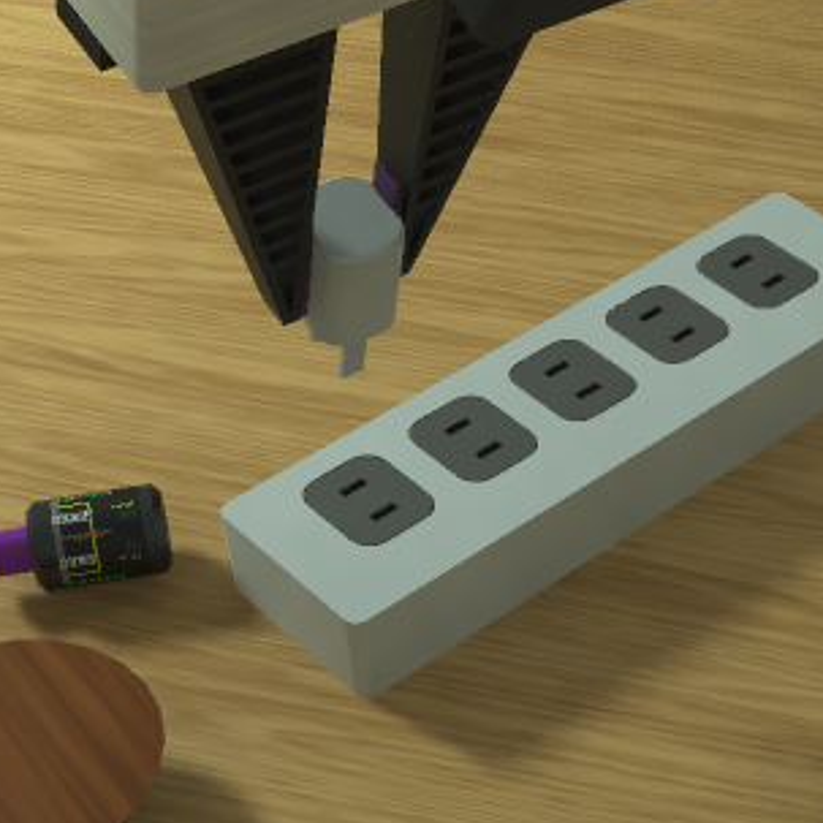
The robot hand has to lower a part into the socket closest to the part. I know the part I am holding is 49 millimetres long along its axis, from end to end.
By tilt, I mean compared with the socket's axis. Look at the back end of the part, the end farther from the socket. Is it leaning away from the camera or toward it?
Toward it

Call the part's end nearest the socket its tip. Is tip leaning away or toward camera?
away

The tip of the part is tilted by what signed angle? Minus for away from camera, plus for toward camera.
-13°

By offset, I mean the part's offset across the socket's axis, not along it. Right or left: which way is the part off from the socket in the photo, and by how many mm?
Left, 3 mm

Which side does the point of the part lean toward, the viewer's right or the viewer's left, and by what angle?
The viewer's left, 8°

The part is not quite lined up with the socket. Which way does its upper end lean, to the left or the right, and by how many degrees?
To the right, 8°

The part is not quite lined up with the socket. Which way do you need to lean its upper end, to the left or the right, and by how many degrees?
To the left, 8°

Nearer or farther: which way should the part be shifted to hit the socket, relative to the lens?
Nearer

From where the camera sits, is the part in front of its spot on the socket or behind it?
behind
